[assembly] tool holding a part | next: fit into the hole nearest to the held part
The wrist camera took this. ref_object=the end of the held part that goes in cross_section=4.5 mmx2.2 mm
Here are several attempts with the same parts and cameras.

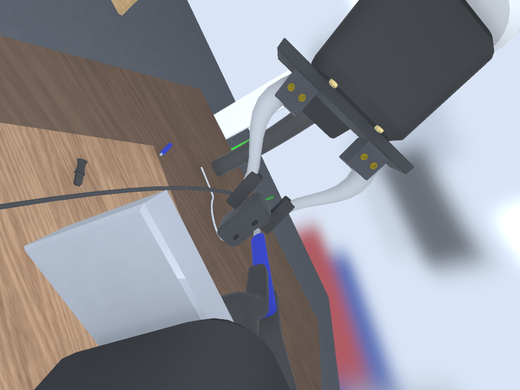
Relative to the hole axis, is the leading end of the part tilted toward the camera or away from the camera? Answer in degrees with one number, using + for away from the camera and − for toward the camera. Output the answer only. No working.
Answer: -7
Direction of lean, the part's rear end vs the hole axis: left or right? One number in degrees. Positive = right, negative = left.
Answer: 7
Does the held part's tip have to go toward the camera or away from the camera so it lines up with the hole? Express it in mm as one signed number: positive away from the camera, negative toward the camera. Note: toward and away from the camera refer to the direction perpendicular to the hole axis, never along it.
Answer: 0
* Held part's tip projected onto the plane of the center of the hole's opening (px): [257, 222]
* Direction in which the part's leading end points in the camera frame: [-0.08, -0.42, 0.90]

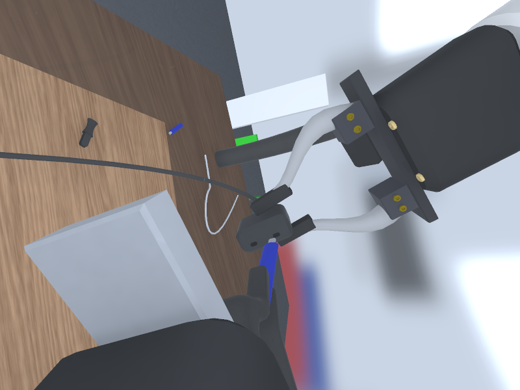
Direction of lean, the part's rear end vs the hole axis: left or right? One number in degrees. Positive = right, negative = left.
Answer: -8
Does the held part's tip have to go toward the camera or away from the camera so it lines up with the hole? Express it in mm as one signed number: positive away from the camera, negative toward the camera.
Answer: 2
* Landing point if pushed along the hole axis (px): [271, 232]
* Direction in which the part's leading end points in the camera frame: [0.16, -0.30, 0.94]

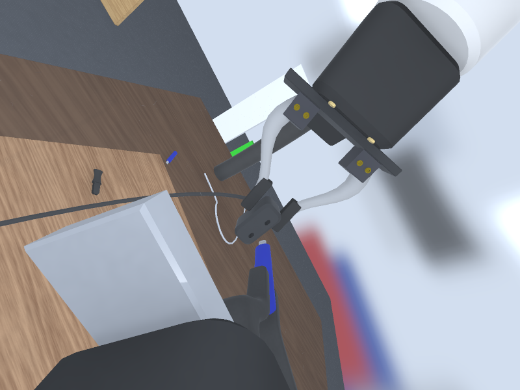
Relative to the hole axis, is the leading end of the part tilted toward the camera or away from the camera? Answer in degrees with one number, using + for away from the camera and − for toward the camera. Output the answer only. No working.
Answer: 1
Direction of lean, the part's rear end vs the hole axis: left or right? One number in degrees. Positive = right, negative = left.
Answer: 1
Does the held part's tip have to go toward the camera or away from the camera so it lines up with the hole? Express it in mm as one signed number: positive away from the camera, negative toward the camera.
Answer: 1
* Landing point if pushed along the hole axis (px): [262, 222]
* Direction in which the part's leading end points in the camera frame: [0.00, -0.26, 0.97]
